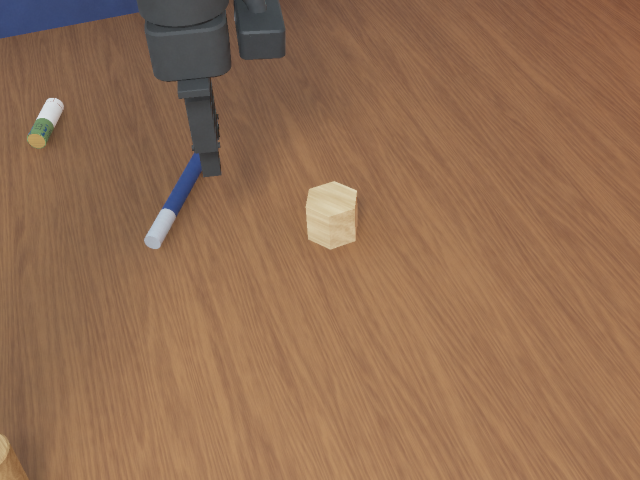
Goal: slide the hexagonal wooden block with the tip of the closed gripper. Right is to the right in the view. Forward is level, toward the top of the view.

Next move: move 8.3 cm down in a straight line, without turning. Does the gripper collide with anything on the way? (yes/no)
no
